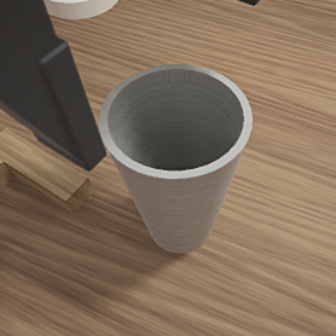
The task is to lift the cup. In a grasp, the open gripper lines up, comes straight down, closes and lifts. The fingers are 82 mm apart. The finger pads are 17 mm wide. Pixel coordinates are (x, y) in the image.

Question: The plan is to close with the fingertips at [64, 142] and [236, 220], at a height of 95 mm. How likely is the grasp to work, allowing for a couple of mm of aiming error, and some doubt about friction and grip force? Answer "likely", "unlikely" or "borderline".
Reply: unlikely
